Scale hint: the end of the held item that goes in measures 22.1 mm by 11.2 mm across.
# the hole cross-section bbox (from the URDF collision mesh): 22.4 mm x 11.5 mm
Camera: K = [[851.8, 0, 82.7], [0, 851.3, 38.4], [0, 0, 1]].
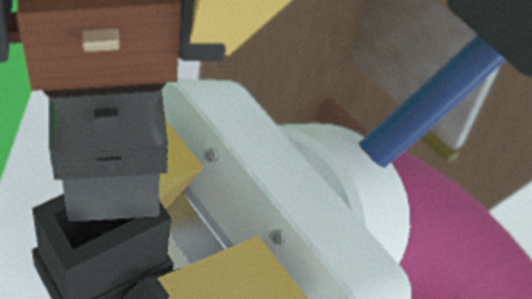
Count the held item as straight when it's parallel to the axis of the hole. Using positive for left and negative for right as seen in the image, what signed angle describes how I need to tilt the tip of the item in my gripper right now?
2°
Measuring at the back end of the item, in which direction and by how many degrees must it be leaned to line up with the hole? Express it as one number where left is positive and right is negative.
-2°
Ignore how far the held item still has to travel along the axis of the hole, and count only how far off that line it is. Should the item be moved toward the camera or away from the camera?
away from the camera
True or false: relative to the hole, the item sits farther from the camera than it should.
False
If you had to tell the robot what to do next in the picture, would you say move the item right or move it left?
I'd say move it left.
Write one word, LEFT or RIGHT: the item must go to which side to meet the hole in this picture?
LEFT
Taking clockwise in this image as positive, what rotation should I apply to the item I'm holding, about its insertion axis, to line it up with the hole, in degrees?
-26°
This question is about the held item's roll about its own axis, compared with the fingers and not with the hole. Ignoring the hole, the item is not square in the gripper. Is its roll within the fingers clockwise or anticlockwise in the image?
Anticlockwise
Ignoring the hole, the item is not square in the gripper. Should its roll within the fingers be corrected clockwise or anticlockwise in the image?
Clockwise
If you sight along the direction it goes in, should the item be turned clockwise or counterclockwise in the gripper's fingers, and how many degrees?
Clockwise, 2 degrees
